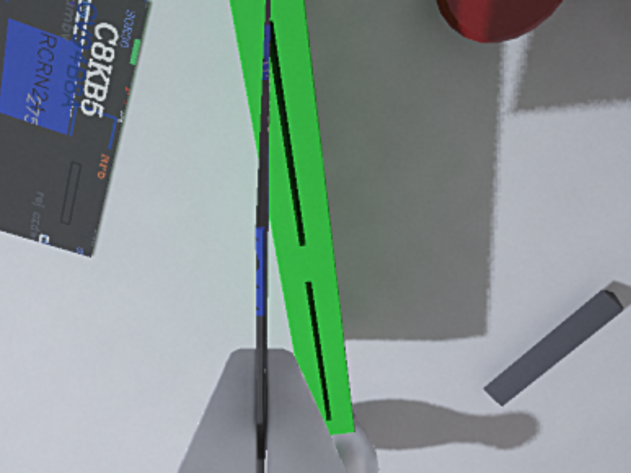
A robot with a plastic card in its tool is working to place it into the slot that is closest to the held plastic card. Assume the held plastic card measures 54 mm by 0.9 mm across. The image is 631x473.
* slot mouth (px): (287, 146)
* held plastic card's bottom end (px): (267, 143)
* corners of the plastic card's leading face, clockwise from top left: (265, 8), (270, 8), (268, 250), (264, 250)
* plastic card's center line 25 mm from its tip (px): (265, 197)
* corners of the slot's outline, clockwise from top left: (265, 24), (273, 22), (306, 243), (299, 244)
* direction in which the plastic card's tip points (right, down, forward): [0.02, -0.67, 0.75]
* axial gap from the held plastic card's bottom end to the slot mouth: 17 mm
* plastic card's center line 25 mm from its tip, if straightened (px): (268, 200)
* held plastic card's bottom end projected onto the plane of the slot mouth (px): (266, 112)

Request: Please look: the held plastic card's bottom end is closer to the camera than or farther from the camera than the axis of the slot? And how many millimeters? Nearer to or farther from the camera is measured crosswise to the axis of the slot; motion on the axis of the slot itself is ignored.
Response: 8 mm closer

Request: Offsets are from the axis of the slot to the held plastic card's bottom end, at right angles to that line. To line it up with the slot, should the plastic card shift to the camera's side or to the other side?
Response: the other side

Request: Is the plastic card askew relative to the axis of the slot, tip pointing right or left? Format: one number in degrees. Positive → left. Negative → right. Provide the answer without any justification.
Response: -1

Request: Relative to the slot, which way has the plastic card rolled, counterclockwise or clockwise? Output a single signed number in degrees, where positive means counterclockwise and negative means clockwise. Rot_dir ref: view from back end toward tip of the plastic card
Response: -10

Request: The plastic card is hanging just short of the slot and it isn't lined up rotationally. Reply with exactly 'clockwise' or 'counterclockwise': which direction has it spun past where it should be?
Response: clockwise

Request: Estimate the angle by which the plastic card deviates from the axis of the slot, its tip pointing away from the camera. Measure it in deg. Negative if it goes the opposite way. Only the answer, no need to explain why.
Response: +1

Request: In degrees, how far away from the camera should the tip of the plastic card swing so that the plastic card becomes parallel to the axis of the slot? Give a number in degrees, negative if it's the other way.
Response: -1

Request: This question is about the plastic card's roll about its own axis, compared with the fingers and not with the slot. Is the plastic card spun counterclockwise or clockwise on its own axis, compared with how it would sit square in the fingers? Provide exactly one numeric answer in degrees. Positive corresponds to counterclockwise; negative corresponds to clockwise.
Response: 0
